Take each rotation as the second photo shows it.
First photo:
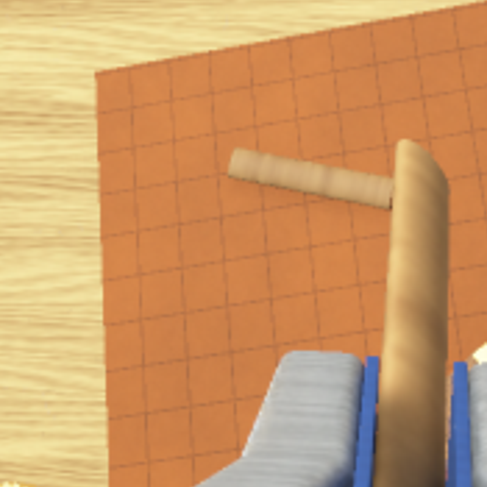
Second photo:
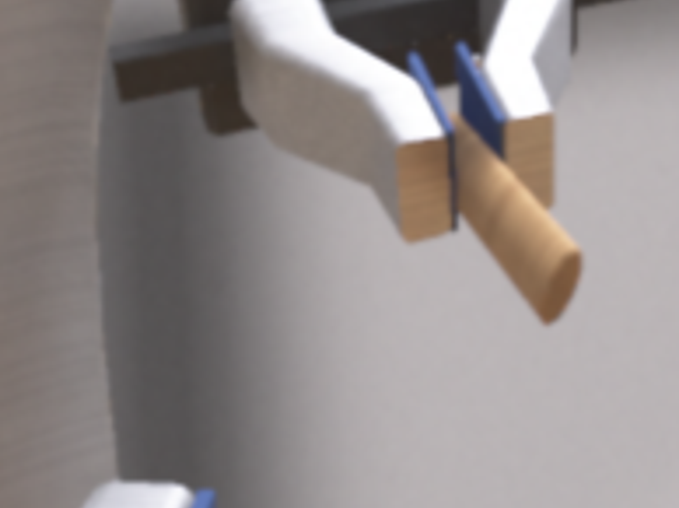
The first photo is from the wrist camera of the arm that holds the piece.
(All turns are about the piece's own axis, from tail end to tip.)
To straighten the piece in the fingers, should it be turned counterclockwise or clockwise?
Counterclockwise
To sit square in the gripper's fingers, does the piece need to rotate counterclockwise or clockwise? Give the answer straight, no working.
Counterclockwise
